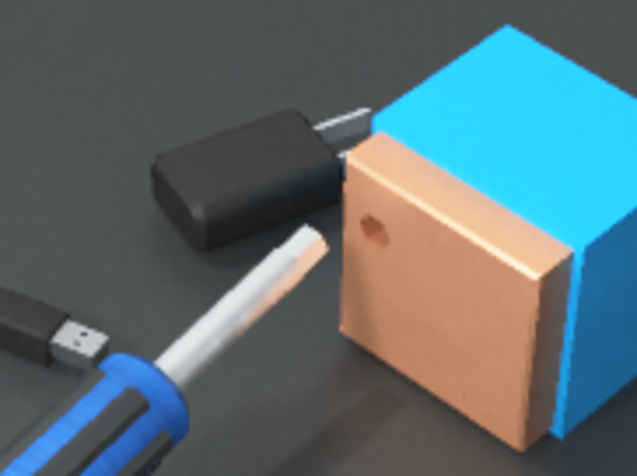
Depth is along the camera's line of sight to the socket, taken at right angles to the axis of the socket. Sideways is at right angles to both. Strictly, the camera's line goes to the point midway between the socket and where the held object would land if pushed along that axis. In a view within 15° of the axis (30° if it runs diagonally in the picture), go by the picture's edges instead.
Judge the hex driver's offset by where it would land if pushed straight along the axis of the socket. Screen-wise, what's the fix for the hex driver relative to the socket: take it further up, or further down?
Take it further down on the screen.

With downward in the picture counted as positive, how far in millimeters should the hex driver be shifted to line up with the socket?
+7.0 mm

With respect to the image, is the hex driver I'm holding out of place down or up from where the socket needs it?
up

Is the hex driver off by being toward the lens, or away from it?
Away from the lens, 7.5 mm.

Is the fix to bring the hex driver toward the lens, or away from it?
Toward the lens, 7.5 mm.

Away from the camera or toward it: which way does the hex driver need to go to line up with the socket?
toward

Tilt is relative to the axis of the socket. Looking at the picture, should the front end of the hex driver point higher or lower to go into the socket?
lower

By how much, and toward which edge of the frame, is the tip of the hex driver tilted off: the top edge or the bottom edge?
7° toward the top edge

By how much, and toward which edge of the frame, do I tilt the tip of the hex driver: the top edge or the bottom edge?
7° toward the bottom edge
